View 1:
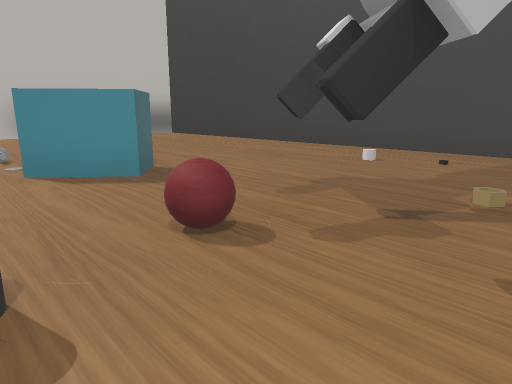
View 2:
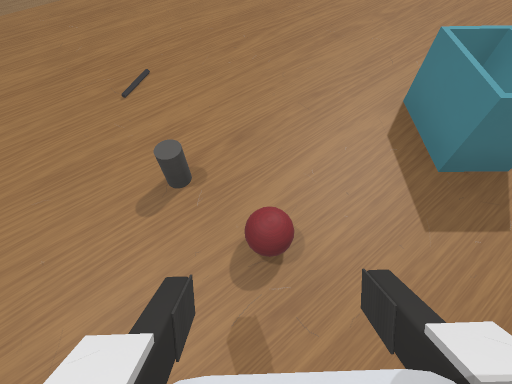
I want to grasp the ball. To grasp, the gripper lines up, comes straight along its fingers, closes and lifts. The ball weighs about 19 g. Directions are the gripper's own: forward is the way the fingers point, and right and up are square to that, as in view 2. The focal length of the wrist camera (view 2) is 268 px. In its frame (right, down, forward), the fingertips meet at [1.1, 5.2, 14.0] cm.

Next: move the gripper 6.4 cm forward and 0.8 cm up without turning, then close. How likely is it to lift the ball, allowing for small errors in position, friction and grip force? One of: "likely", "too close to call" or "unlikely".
too close to call

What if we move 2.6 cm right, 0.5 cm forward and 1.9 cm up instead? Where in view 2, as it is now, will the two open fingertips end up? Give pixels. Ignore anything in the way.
[242, 254] and [407, 248]

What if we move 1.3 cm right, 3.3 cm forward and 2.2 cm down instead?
[227, 296] and [360, 291]

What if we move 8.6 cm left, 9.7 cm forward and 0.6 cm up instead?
[119, 230] and [219, 226]
